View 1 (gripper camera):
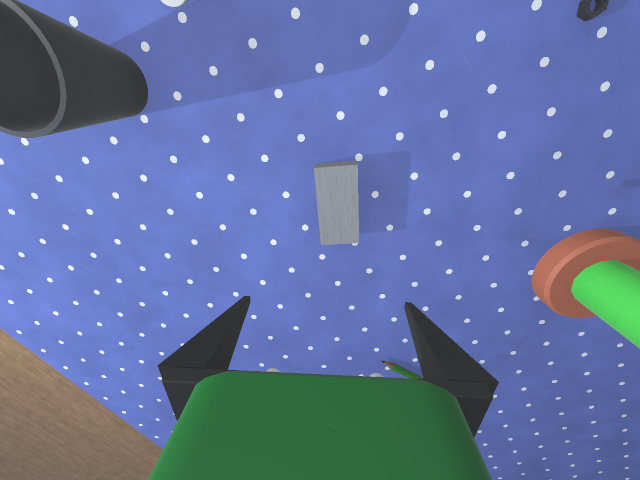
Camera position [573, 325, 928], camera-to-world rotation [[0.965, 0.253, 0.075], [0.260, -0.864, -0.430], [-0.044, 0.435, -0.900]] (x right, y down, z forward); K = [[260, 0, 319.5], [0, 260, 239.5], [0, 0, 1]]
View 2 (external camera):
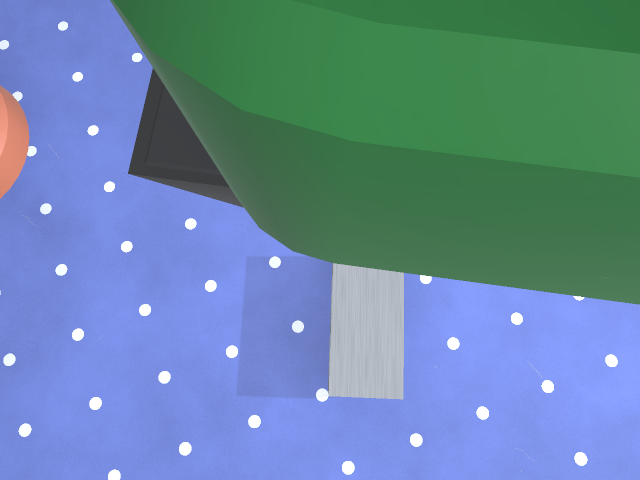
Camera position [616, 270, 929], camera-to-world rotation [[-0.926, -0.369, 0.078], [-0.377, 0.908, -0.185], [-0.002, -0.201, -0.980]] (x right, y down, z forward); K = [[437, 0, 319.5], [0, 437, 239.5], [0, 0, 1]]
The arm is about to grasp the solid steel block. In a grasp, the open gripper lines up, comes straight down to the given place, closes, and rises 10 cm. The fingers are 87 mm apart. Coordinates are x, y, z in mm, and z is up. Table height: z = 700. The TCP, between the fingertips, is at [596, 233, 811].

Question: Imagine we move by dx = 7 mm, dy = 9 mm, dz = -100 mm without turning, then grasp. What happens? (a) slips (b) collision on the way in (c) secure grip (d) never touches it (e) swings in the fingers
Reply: c

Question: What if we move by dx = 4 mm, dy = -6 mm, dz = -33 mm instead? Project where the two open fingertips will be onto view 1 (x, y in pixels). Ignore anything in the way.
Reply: [267, 276] and [393, 281]

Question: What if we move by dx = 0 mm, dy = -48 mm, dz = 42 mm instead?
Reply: [213, 423] and [387, 433]

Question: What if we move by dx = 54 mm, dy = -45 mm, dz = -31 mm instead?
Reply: [322, 334] and [437, 339]

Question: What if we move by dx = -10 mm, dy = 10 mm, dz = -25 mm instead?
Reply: [248, 257] and [385, 262]

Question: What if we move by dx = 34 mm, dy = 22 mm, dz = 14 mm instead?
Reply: [315, 299] and [495, 306]

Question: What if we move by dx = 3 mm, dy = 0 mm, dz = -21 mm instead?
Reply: [264, 278] and [400, 283]

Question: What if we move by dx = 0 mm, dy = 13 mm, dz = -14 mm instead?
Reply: [260, 267] and [407, 272]
